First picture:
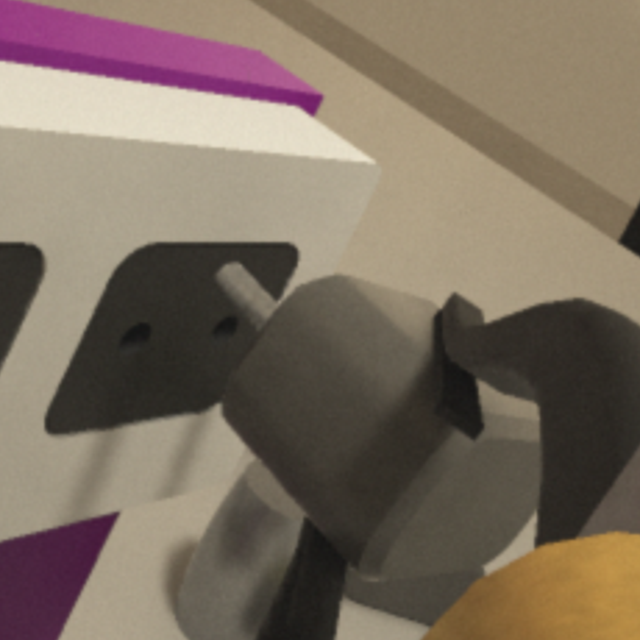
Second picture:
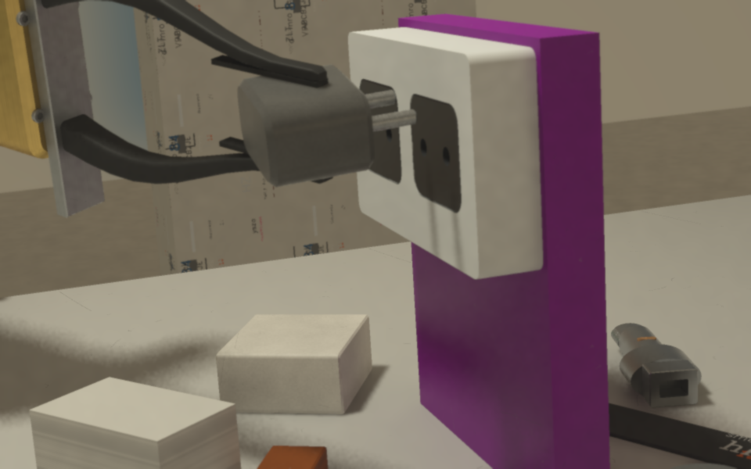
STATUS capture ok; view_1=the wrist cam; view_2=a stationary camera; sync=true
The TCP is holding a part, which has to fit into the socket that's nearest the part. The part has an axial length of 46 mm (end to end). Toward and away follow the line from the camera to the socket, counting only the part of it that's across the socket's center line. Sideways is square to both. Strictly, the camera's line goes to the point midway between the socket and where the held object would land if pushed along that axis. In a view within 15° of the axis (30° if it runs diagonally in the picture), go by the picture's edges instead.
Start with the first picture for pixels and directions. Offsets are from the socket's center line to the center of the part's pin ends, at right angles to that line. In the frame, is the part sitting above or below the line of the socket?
Above
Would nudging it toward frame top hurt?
Yes
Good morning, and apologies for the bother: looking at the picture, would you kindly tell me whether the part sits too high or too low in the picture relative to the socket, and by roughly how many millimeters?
Too high, by 13.3 mm
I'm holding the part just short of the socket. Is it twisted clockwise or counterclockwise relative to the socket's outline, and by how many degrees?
Clockwise, 11 degrees.
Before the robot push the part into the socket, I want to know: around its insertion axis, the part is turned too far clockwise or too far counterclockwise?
Too far clockwise
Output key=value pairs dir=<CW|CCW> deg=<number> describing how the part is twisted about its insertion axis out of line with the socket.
dir=CW deg=11
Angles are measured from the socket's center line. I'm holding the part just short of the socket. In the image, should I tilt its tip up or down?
Down
